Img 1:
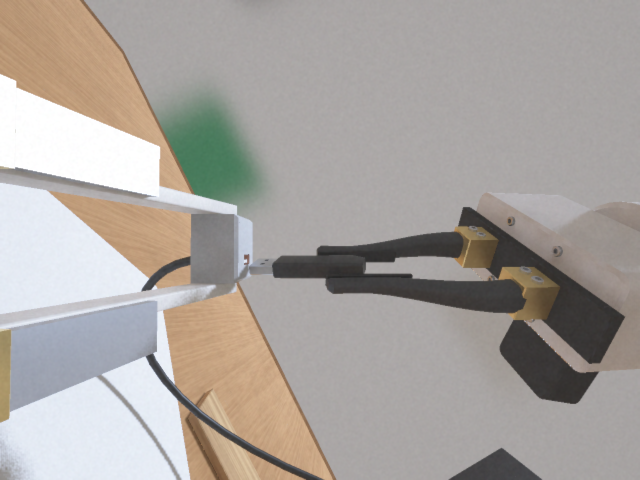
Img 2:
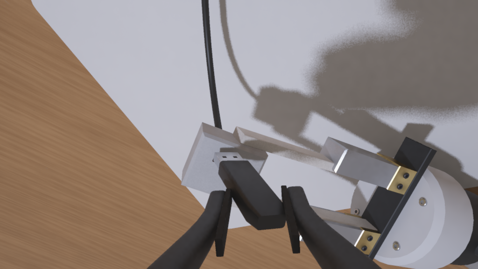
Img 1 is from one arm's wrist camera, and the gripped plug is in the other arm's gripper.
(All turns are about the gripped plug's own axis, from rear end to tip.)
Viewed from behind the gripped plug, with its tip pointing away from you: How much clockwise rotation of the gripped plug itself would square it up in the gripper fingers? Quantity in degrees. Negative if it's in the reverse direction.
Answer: -14

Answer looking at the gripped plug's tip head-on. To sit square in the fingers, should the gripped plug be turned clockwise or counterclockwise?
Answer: clockwise

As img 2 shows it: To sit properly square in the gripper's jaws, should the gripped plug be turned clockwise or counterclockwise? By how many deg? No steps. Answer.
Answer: 14° counterclockwise
